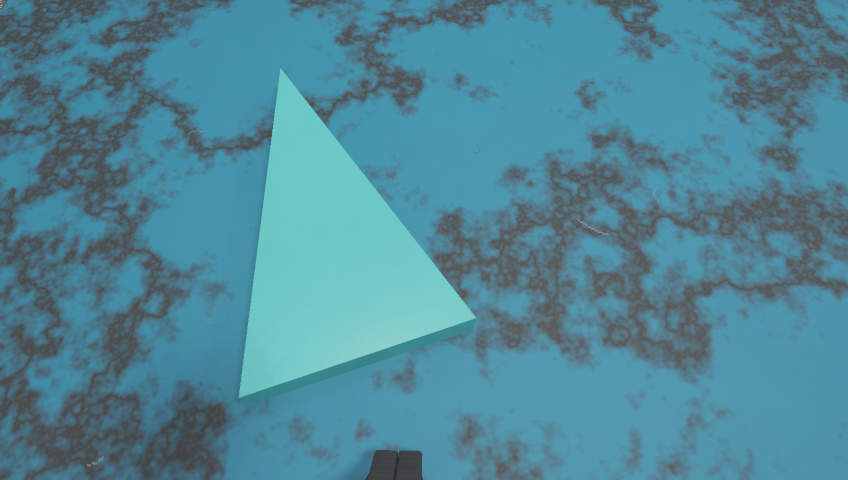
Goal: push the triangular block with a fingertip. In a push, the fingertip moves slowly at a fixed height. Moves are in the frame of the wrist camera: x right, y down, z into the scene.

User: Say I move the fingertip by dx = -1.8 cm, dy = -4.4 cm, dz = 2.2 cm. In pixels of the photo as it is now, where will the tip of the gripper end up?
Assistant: [347, 303]

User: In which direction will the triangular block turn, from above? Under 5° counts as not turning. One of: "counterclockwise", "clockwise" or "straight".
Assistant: straight
